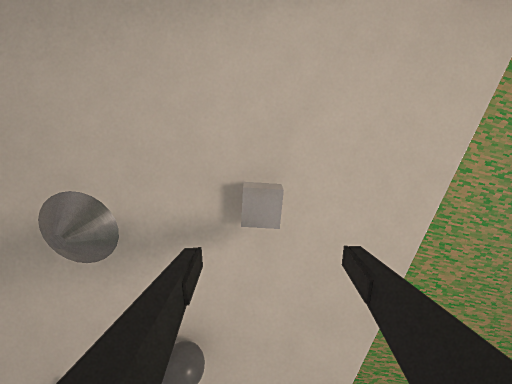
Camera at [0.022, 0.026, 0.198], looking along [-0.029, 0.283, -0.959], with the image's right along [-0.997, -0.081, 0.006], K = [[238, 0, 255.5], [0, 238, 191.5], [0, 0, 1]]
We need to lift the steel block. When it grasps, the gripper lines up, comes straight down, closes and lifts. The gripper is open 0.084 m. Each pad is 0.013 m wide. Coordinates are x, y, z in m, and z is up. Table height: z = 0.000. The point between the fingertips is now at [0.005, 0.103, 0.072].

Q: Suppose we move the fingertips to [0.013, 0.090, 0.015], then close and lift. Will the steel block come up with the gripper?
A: Yes.

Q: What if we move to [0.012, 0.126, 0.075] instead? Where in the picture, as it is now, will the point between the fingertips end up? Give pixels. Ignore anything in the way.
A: [258, 292]

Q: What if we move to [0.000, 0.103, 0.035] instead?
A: [275, 229]
